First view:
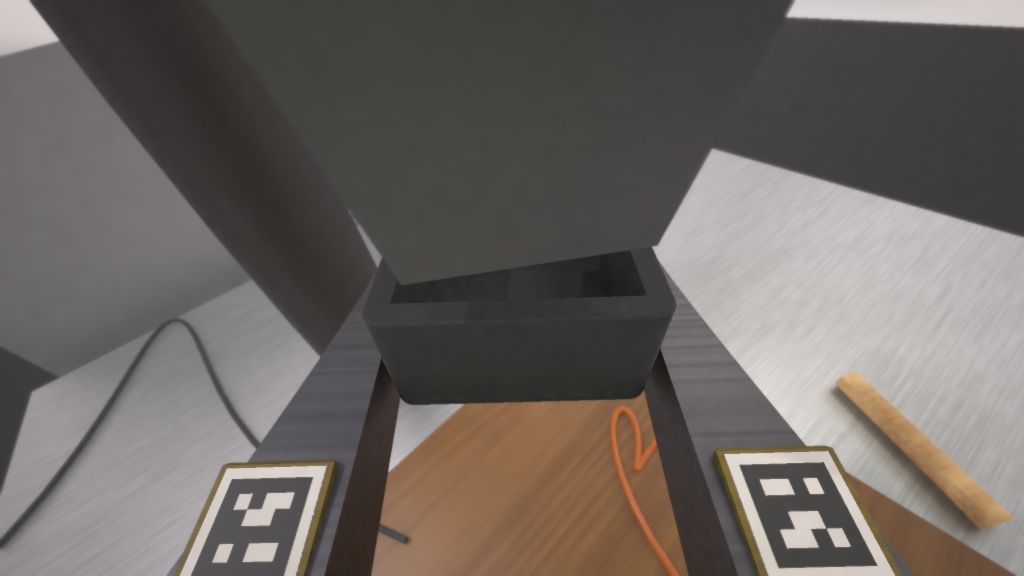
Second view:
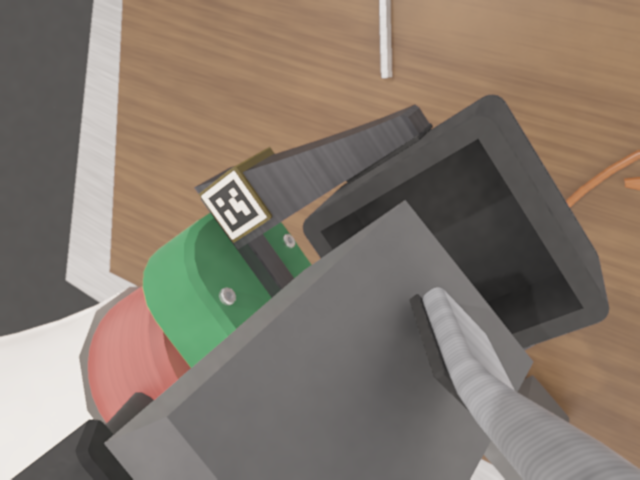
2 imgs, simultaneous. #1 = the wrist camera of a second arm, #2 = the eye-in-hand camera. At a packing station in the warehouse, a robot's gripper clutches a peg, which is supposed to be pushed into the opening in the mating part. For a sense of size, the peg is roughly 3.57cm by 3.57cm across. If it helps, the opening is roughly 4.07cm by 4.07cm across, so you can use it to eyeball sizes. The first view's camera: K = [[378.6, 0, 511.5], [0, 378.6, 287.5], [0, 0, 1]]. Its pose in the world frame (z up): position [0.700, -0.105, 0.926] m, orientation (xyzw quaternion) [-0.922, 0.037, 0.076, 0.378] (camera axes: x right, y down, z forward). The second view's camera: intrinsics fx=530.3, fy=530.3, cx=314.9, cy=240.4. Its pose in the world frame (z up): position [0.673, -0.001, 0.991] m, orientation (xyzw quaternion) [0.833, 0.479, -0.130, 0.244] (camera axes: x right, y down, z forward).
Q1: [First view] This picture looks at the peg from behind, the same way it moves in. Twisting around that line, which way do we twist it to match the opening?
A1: Clockwise.
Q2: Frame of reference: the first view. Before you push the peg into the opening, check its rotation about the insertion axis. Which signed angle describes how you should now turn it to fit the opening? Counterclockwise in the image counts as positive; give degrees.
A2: -7°
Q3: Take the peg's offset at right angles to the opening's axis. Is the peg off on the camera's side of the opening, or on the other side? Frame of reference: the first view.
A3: the camera's side
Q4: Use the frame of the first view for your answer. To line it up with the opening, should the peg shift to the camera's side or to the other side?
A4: the other side
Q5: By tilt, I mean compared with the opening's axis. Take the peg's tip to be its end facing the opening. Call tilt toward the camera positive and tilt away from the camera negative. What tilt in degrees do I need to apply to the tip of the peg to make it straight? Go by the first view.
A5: +19°
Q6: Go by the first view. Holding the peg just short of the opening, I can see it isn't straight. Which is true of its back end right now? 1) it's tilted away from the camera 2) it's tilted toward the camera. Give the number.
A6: 2
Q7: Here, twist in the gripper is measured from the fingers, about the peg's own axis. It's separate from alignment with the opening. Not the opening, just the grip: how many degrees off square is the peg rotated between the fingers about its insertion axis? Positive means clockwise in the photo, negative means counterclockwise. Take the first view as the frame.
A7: 2°
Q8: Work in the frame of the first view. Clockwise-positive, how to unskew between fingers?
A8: -2°
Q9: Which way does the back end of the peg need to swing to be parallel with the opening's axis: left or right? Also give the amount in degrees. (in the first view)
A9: 1° right
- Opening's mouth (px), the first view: (515, 224)
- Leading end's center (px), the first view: (511, 168)
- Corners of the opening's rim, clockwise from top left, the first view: (427, 177), (601, 171), (647, 295), (390, 303)
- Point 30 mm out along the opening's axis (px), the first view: (509, 48)
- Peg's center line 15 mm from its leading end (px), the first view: (505, 79)
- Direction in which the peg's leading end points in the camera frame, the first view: [0.04, 0.44, 0.90]
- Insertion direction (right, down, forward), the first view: [0.04, 0.71, 0.70]
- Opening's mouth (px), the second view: (442, 267)
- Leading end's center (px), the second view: (404, 310)
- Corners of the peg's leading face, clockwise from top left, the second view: (304, 270), (405, 200), (533, 361), (403, 393)
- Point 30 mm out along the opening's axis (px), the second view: (413, 343)
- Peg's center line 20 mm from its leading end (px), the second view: (347, 376)
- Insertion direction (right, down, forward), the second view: [0.37, -0.39, 0.85]
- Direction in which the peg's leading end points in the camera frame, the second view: [0.60, -0.50, 0.63]
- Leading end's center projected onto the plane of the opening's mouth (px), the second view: (419, 276)
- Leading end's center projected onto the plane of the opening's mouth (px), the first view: (514, 243)
